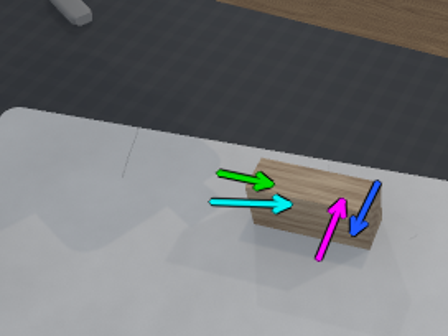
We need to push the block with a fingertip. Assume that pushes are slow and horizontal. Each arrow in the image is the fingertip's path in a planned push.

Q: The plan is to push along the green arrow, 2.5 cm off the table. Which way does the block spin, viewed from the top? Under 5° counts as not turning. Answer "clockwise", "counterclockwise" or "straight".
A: straight
